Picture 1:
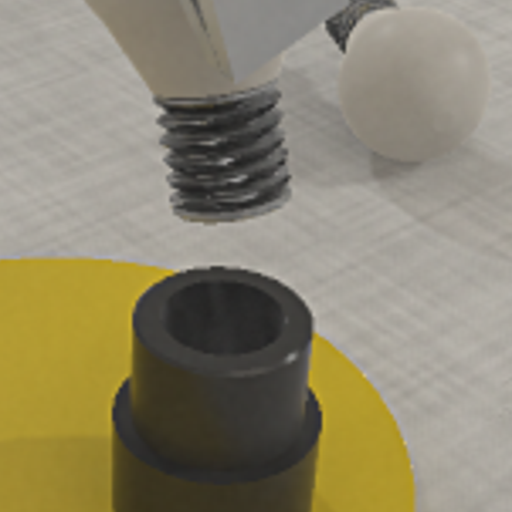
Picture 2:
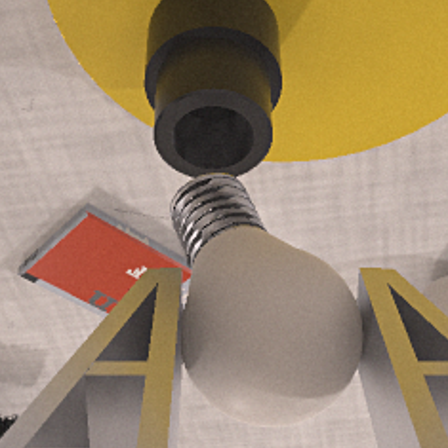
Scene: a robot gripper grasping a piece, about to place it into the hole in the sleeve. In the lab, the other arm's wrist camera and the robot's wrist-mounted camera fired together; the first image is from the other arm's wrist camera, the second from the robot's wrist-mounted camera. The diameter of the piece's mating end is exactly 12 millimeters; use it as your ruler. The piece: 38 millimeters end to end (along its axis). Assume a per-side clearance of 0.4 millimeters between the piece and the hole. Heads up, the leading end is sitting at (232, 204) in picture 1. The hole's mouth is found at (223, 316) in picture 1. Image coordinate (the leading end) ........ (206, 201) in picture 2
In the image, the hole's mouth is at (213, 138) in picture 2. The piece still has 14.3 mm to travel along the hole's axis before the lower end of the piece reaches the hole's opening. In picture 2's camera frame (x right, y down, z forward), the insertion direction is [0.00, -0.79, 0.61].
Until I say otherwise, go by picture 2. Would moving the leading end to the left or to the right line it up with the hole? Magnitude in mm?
1.0 mm right
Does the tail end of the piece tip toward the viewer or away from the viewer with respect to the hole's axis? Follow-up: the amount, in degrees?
1° toward
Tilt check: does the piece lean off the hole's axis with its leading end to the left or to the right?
left
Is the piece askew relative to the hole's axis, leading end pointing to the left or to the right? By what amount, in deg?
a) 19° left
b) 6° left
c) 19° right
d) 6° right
a
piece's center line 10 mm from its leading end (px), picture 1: (217, 102)
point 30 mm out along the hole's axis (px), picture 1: (240, 50)
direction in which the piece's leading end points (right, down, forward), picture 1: [0.13, 0.91, 0.40]
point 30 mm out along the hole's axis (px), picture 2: (212, 285)
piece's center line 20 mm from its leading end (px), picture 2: (253, 300)
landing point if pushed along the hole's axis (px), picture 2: (207, 136)
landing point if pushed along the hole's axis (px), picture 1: (224, 322)
